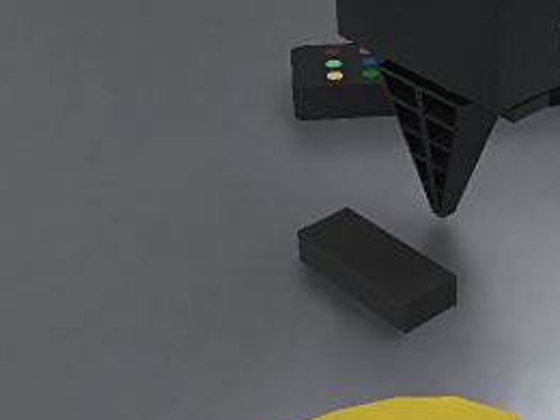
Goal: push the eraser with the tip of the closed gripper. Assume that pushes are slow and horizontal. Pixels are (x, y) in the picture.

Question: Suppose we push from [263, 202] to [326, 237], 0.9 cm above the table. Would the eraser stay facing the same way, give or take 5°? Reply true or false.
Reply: true
